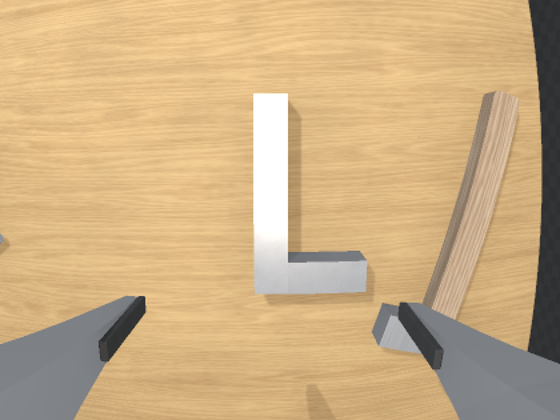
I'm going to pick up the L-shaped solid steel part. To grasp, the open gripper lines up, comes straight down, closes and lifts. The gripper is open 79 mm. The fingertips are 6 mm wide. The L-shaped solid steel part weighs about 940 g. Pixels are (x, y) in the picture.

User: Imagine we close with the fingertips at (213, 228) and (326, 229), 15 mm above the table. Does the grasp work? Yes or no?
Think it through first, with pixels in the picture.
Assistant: Way in: clear.
The fingers overlap it by 12 mm from their tips.
Width at the pads: 22 mm
Once gripped, the pads press on it head-on.
Weight: about 940 g
Center of mass: (287, 217), 14 mm horizontally from the middle of where it's gripped
The pads can hold that.
Answer: Yes
